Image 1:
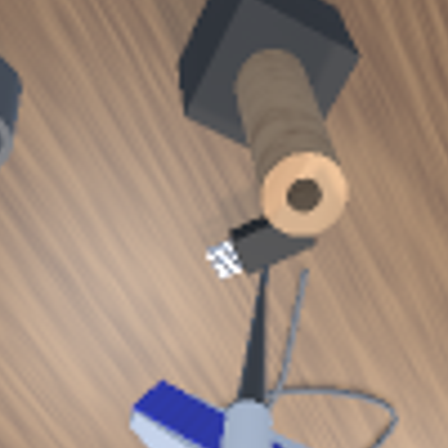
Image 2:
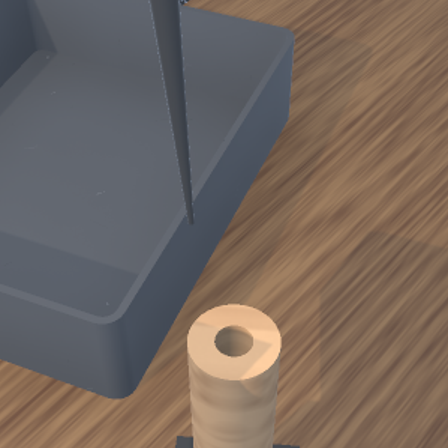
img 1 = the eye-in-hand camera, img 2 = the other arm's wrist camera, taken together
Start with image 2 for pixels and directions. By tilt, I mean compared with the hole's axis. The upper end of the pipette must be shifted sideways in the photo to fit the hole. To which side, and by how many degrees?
Right, 3.6°
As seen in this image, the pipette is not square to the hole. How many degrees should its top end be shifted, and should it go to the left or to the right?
3.6 degrees, to the right
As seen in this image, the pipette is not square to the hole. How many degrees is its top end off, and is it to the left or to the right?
3.6 degrees, to the left
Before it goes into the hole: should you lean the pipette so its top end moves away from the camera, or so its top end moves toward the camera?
toward
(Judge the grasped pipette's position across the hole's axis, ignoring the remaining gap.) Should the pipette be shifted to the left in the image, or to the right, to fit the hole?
It should be shifted to the right.
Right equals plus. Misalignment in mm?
-7 mm
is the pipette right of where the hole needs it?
no
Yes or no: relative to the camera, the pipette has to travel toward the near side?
Yes
